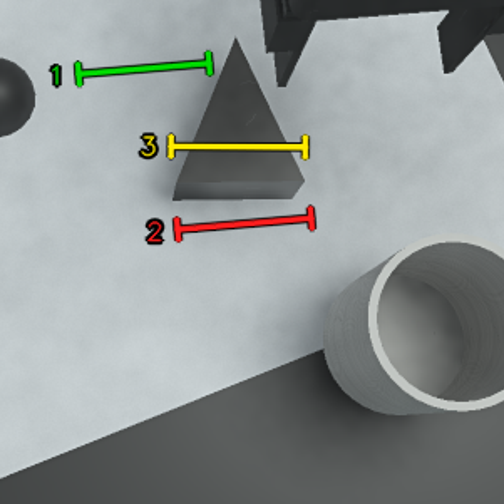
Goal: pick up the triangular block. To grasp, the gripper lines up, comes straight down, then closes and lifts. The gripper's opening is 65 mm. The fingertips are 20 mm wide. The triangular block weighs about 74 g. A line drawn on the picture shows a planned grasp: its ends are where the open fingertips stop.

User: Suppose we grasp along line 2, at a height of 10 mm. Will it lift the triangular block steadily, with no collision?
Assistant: No.
